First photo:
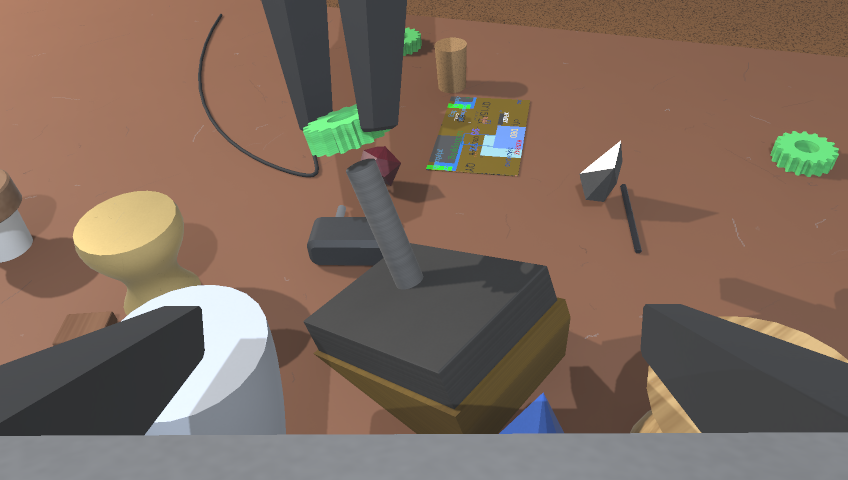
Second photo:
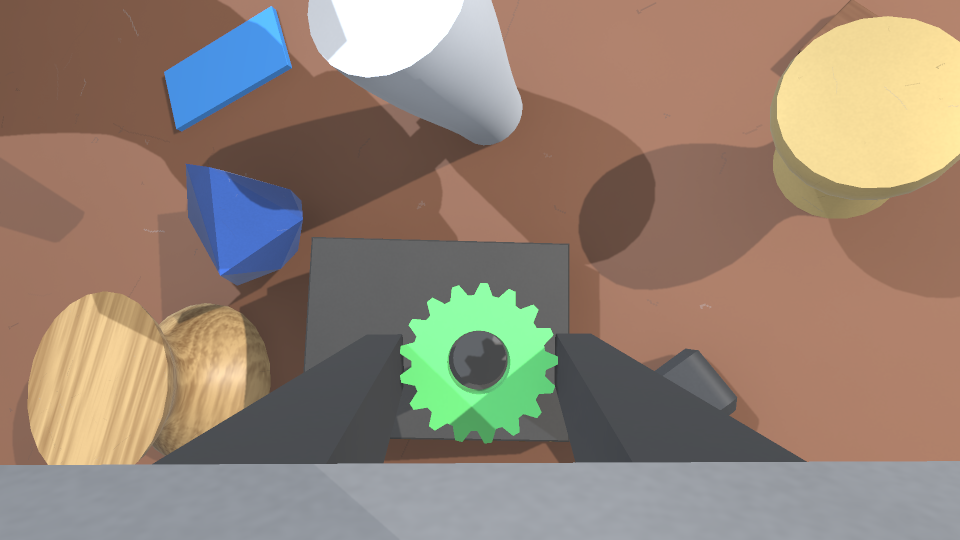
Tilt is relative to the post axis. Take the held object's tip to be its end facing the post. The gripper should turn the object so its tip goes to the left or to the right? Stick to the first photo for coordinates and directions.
So the tip goes to the right.
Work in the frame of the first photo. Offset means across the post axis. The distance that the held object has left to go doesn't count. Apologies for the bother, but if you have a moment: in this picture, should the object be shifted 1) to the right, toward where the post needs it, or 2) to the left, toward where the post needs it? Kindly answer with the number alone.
2
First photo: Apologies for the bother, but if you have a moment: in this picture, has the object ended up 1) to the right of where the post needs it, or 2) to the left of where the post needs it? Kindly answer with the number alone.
1
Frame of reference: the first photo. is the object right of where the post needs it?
yes
